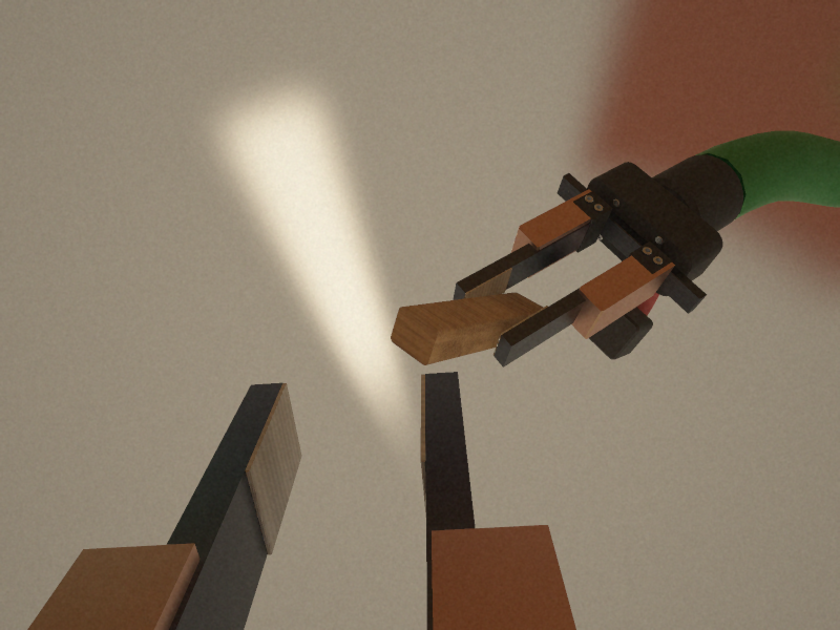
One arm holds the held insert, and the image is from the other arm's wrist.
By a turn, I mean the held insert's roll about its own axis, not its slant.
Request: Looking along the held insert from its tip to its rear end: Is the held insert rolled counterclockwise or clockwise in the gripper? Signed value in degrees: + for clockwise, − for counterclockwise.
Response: -18

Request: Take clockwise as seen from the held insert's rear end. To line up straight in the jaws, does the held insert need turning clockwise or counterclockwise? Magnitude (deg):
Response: Counterclockwise, 18°

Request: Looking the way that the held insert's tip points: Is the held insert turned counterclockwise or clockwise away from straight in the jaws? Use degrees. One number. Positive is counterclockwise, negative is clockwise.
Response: -18
